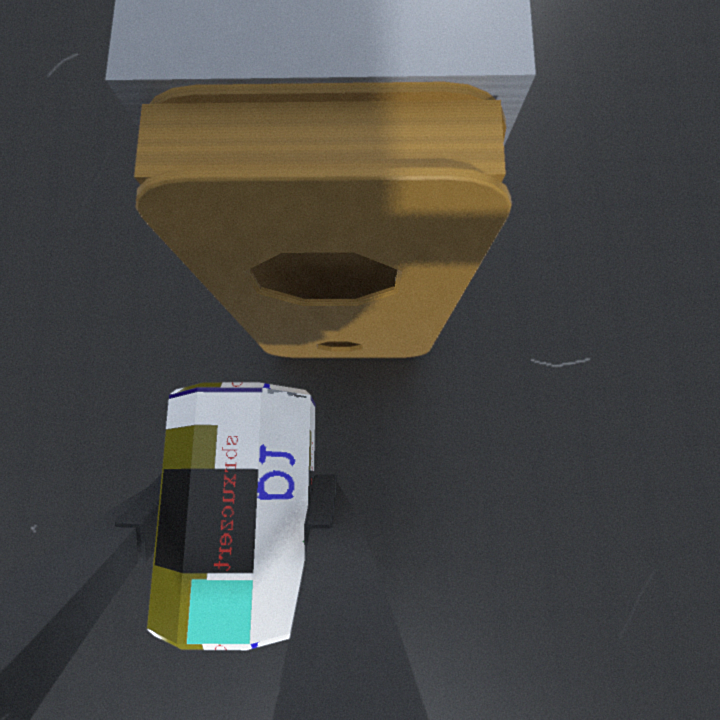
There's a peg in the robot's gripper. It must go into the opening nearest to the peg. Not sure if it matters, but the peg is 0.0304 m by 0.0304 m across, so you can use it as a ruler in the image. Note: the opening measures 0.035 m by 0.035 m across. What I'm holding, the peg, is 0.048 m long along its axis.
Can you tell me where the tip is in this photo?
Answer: [246, 394]
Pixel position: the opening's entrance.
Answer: [325, 283]
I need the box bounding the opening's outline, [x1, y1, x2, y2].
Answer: [250, 254, 397, 305]
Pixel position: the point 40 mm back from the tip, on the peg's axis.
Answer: [235, 584]
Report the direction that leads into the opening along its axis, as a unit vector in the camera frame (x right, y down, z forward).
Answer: [0.01, -0.98, 0.21]
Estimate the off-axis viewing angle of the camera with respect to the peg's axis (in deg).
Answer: 80.7°
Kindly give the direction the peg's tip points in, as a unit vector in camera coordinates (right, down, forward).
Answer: [0.00, -0.97, 0.24]
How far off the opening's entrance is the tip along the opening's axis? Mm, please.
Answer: 28 mm
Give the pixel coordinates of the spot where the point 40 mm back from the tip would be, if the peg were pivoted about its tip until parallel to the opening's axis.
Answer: [236, 583]
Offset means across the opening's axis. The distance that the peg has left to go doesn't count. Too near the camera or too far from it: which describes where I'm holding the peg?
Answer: Too near the camera.
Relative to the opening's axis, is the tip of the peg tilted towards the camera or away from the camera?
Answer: away
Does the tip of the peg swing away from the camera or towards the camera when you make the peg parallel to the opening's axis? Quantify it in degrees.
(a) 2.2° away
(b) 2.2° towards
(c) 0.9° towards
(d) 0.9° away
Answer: b
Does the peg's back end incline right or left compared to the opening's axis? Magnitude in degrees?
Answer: left, 0.2°
